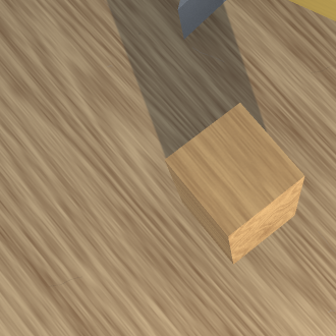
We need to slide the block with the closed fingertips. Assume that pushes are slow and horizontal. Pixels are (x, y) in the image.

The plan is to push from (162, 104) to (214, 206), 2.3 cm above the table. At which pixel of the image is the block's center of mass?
(236, 190)

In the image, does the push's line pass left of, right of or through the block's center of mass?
Left of it

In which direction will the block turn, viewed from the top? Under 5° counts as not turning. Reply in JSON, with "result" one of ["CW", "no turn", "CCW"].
{"result": "CCW"}
